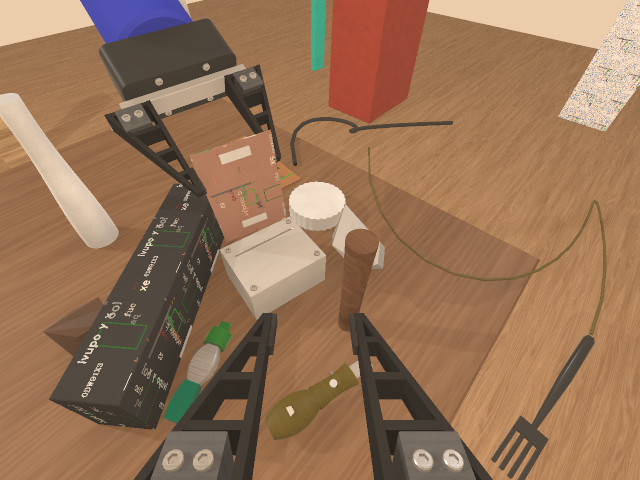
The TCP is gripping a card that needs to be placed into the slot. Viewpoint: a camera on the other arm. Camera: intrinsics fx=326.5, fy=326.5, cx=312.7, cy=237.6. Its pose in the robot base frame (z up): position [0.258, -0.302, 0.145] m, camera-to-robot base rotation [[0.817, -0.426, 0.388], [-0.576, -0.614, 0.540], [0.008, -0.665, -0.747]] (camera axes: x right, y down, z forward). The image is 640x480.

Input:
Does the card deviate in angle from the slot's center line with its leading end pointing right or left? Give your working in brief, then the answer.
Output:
Leading end at (257,229)
50 mm back along its center line: (243,185)
If it were straight, that would be at (249,182)
The difference has a component of 5.4 px left
At about 1.4 px/mm, that's 5.4 / 1.4 = 3.9 mm
Its rear end leans asin(3.9 / 50) = 4° that way, so its leading end points right
So: Right
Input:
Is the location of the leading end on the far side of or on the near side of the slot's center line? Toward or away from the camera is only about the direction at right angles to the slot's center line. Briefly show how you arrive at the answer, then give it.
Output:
Leading end at (257,229), slot at (264,241)
Gap along the axis ≈ 9.4 mm
Pushed straight in, it lands at (258,237)
Its miss has a component of 5.1 px to the far side
Scale that way ≈ 0.87 px/mm
Offset = 5.1 / 0.87 = 5.9 mm
So: Far side
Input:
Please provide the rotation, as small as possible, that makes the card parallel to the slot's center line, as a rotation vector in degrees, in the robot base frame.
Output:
[0, 5, 0]
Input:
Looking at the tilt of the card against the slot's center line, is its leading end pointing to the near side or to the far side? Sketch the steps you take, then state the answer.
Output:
Leading end at (257,229)
50 mm back along its center line: (243,185)
If it were straight, that would be at (249,182)
The difference has a component of 1.4 px to the near side
At about 0.87 px/mm, that's 1.4 / 0.87 = 1.6 mm
Its rear end leans asin(1.6 / 50) = 2° that way, so its leading end points to the far side
So: Far side
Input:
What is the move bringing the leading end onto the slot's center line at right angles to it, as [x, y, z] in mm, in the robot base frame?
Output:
[1.8, -7.1, 0.0]
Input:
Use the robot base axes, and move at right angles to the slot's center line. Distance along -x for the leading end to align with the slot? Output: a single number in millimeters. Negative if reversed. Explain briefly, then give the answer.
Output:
Move right ≈ 4.4 mm, along [0.93, -0.38, 0.00]
Move to the far side ≈ -5.9 mm, along [0.38, 0.93, 0.00]
x: 4.4 × 0.93 + -5.9 × 0.38 = 1.9 mm
So: -1.9
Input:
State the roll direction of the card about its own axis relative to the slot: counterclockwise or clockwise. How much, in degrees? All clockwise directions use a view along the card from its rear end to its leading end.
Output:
Clockwise, 9 degrees
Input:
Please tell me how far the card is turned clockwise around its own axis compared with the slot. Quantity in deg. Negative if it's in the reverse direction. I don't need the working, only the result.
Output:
+9
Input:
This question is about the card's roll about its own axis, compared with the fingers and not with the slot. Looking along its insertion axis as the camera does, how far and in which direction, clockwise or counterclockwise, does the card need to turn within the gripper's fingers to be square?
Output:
It needs to turn 9° counterclockwise in the fingers.
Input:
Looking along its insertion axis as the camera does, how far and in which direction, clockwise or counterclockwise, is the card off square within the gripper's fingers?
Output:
It's 9° clockwise off square in the fingers.
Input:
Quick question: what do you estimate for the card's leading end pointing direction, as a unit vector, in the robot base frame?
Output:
[0.08, 0.00, -1.00]
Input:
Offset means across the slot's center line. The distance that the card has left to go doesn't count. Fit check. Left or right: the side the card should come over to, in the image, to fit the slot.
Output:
Right
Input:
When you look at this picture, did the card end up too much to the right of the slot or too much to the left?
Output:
left
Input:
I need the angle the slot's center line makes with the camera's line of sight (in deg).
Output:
42 degrees
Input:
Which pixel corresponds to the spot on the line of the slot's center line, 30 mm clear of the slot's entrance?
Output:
(260,216)
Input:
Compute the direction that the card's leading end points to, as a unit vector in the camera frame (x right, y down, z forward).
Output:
[0.06, 0.63, 0.78]
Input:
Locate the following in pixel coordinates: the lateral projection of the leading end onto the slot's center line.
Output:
(263,234)
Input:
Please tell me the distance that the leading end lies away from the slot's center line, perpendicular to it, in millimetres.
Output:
7.4 mm
